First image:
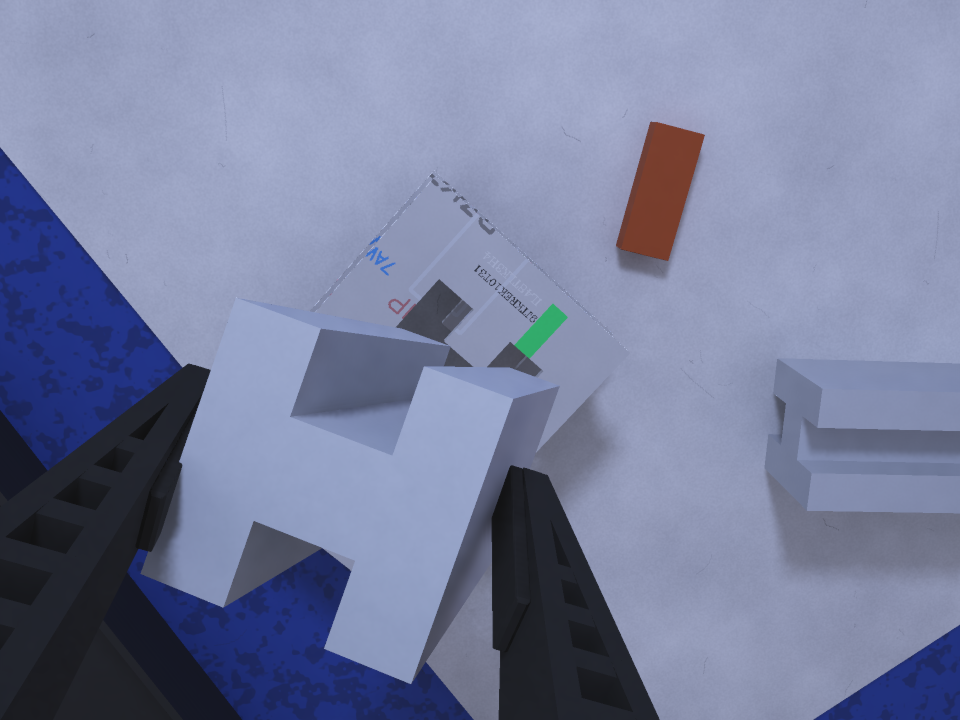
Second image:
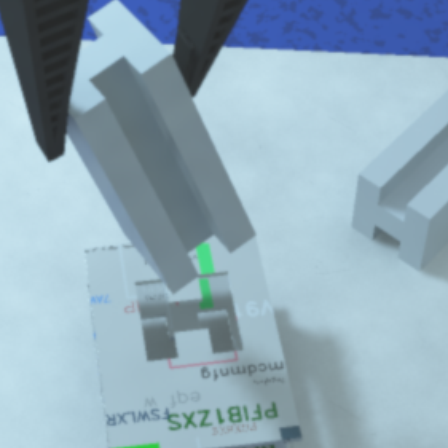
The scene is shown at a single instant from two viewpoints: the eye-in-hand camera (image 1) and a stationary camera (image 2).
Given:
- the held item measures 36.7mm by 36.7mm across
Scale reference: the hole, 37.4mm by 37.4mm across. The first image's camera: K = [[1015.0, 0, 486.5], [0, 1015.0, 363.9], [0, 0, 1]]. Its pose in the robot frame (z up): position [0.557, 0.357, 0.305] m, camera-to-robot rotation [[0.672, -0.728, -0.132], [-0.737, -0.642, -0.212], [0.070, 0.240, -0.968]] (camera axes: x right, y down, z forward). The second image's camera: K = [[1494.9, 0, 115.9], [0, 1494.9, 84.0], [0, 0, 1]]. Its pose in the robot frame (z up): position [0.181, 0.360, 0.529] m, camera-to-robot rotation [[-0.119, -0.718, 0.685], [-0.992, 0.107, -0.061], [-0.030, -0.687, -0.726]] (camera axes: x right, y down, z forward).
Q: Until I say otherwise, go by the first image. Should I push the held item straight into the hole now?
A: Not yet. Swing the held item's back end 11° to the right and 14° toward the bottom of the picture, pivoting on its tip. Twist it 23° clockwise, as seen from its back end. Then slide it straight in.
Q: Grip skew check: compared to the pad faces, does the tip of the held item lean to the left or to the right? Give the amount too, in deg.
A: right, 15°
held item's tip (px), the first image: [451, 436]
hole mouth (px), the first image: [444, 377]
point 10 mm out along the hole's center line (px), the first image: [445, 387]
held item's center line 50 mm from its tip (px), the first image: [403, 455]
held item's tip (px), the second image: [189, 234]
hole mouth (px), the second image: [188, 315]
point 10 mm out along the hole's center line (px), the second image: [188, 300]
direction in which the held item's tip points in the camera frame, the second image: [0.34, 0.65, 0.68]
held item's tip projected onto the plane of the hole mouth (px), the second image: [188, 315]
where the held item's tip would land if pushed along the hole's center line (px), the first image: [444, 377]
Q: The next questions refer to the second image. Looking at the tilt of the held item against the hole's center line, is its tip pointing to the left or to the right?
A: right
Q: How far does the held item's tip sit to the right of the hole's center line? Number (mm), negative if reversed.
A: 0.0
